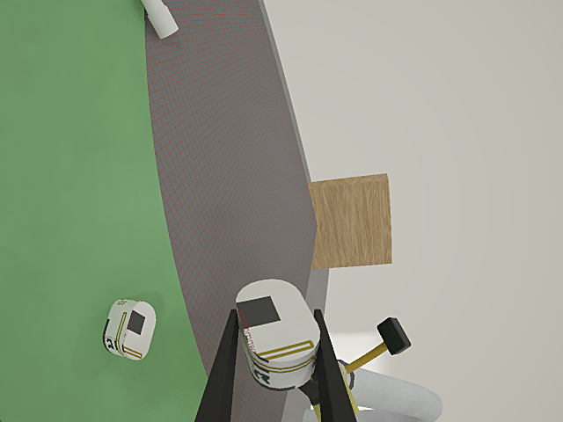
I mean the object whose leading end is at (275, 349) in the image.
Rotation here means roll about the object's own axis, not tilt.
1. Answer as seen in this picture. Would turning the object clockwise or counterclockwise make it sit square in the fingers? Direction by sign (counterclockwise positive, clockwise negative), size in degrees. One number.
-17.6

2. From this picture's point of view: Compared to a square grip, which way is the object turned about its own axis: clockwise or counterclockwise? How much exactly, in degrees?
Counterclockwise, 17.6°
